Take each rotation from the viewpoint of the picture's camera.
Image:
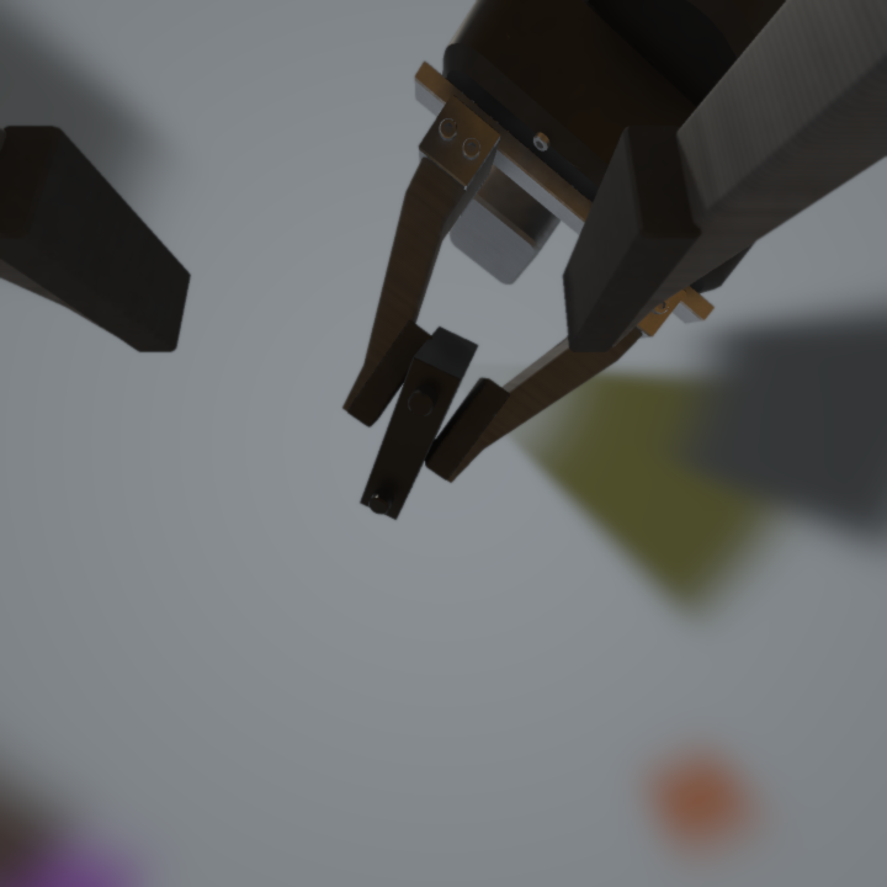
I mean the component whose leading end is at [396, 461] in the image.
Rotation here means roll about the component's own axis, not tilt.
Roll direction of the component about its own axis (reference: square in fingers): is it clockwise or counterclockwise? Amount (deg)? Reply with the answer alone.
Counterclockwise, 12°
